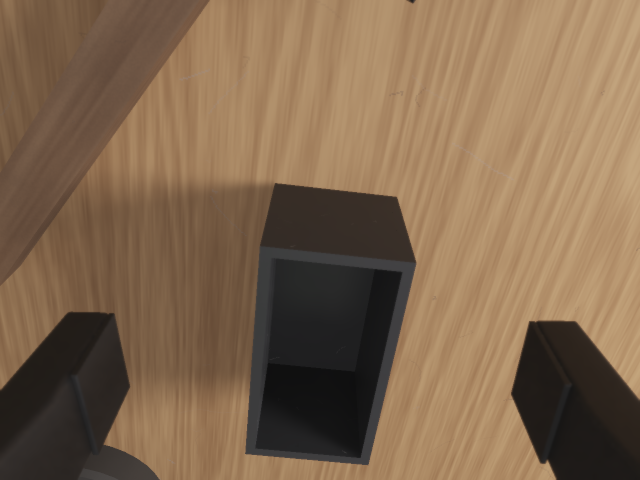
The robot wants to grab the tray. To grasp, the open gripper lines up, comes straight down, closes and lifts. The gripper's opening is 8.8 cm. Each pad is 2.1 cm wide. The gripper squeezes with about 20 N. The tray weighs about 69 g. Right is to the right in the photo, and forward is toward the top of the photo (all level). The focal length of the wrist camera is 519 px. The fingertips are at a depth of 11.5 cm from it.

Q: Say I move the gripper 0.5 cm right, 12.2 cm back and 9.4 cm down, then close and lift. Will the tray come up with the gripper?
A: No

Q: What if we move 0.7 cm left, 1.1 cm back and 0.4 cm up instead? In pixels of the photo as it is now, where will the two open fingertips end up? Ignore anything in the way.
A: [95, 398] and [483, 406]

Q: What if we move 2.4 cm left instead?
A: [17, 350] and [411, 357]
